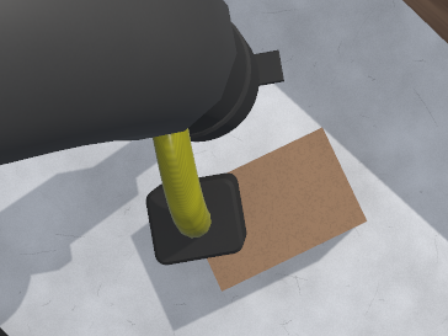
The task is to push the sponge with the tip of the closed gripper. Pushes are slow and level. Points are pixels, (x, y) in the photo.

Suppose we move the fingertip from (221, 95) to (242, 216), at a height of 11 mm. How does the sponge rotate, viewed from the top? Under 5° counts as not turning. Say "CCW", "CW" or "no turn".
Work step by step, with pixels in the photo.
In the photo, it goes mostly down.
The center of mass is at (274, 207).
The push's line passes left of the center of mass.
Pushing down, left of the center of mass, turns it counterclockwise.
Answer: CCW
